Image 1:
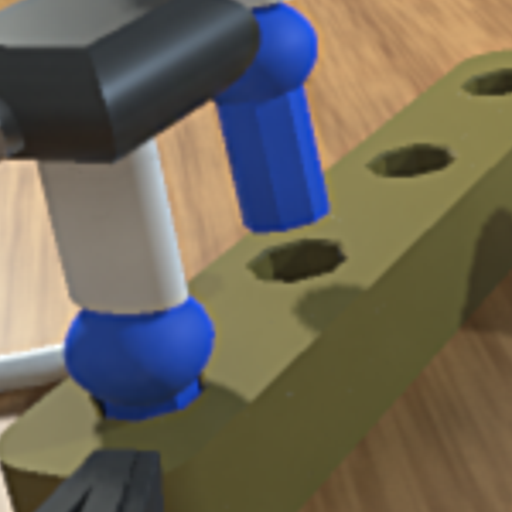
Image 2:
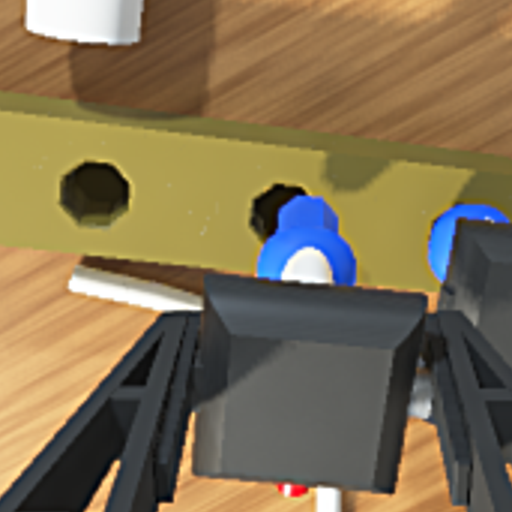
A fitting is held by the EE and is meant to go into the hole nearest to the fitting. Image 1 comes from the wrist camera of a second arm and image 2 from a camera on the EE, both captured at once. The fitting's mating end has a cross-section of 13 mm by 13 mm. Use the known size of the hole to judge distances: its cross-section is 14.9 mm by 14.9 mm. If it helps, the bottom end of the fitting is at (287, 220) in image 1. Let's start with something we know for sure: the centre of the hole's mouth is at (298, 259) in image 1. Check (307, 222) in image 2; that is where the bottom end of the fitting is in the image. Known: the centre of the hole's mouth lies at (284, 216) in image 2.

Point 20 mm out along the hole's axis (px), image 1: (277, 144)
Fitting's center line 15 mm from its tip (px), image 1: (266, 128)
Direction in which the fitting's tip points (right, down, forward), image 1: [0.20, 0.94, 0.29]
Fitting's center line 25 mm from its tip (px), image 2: (306, 271)
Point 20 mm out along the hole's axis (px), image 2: (291, 244)
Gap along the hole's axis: 8.9 mm
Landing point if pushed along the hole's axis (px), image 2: (303, 210)
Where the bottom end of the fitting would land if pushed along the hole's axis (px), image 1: (296, 271)
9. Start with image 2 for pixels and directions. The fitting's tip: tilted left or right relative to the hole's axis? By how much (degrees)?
7 degrees right
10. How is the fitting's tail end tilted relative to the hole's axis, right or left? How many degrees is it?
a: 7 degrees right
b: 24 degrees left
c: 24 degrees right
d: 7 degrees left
d
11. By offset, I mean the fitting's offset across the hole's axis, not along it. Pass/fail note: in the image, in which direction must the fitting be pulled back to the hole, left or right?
Left
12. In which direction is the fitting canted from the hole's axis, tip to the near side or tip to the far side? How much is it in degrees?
4 degrees to the near side
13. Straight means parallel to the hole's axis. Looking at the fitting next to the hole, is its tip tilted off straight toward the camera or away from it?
Its tip is tilted off toward the camera.
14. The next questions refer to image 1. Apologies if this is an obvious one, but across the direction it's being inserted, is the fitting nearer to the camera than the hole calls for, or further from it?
nearer
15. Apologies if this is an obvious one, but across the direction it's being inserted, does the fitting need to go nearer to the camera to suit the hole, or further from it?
further
